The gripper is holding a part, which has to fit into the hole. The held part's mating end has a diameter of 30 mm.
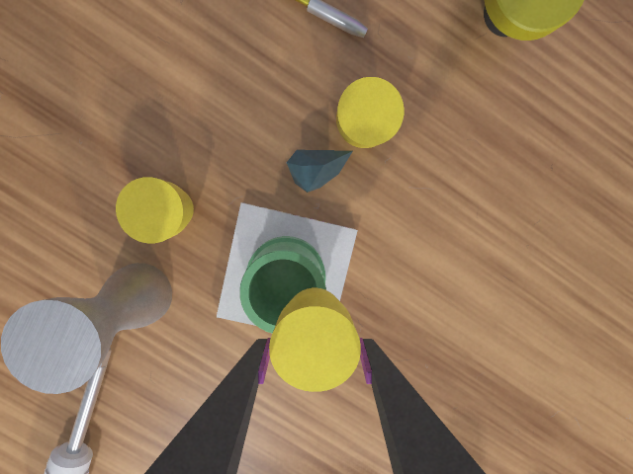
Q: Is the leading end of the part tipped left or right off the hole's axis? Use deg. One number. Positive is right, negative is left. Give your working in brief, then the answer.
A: Leading end at [315, 314]
30 mm back along its center line: [315, 344]
If it were straight, that would be at [318, 338]
The difference has a component of 3.2 px left
At about 2.79 px/mm, that's 3.2 / 2.79 = 1.1 mm
Its tail end leans asin(1.1 / 30) = 2° that way, so its leading end points right
Answer: +2

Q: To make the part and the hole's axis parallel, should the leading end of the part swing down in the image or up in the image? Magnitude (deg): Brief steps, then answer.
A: Leading end at [315, 314]
30 mm back along its center line: [315, 344]
If it were straight, that would be at [318, 338]
The difference has a component of 5.7 px down in the image
At about 2.69 px/mm, that's 5.7 / 2.69 = 2.1 mm
Its tail end leans asin(2.1 / 30) = 4° that way, so its leading end points up in the image
Answer: Down, 4°

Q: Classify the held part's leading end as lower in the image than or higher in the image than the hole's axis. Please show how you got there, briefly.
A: Leading end at [315, 314], hole at [283, 293]
Gap along the axis ≈ 8.1 mm
Pushed straight in, it lands at [314, 309]
Its miss has a component of 16.5 px down in the image
Scale that way ≈ 2.17 px/mm
Offset = 16.5 / 2.17 = 7.6 mm
Answer: Lower
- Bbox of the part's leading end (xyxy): [287, 288, 342, 340]
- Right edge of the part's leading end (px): [342, 314]
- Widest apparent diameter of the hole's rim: 69 px
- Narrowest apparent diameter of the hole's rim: 67 px
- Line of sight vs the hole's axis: 14°
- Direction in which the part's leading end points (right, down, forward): [0.00, -0.19, 0.98]
